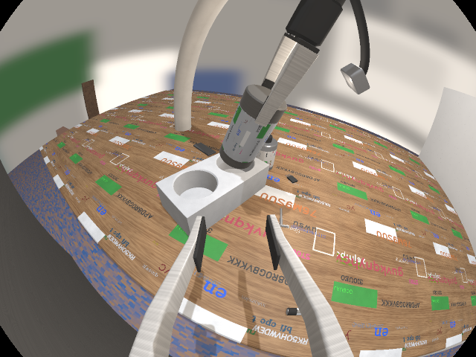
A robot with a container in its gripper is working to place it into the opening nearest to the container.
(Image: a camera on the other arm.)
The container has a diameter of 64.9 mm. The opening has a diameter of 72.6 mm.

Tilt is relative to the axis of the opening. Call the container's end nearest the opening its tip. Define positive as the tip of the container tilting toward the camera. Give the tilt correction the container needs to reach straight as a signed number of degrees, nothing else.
14
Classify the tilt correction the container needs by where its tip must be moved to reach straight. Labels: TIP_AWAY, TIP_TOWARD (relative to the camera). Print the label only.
TIP_TOWARD
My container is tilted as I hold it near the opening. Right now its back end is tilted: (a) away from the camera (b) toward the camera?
b
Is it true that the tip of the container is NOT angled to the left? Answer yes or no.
no
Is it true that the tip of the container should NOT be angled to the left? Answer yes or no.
yes
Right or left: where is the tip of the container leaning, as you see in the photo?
left
